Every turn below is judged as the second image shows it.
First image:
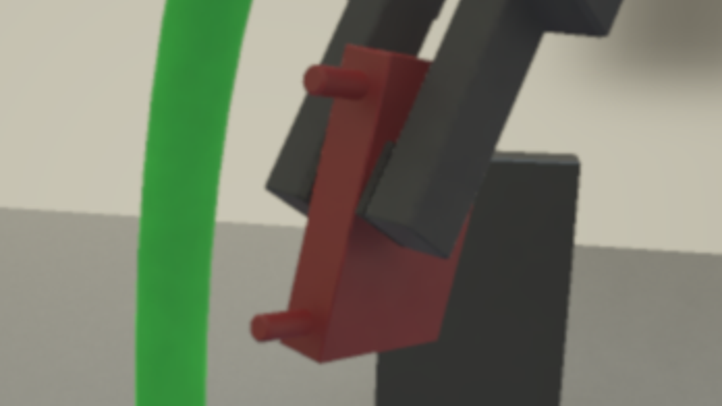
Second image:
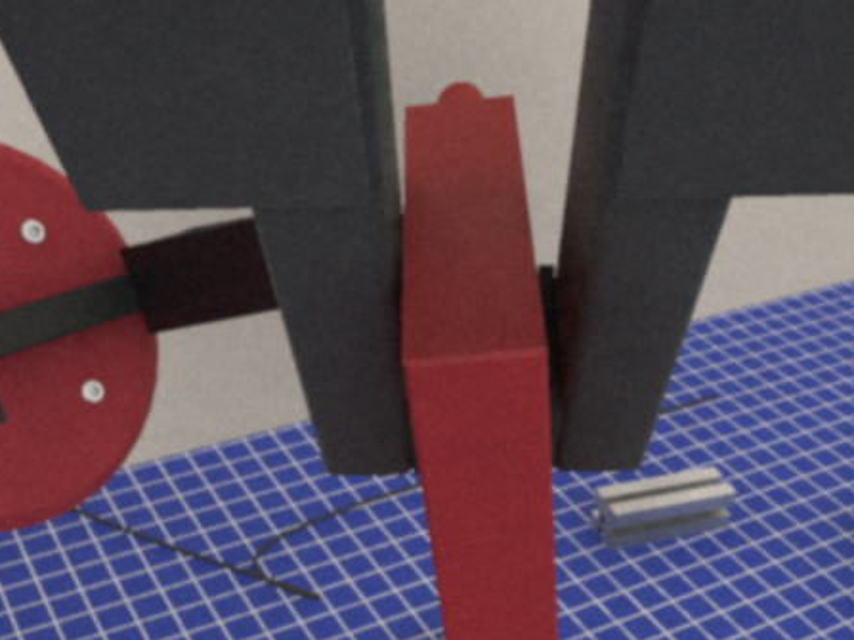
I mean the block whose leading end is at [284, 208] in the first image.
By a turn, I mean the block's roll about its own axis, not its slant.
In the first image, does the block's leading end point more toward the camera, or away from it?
toward
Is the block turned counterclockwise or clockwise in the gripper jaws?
counterclockwise
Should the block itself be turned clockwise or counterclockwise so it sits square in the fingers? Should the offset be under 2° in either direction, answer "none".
clockwise
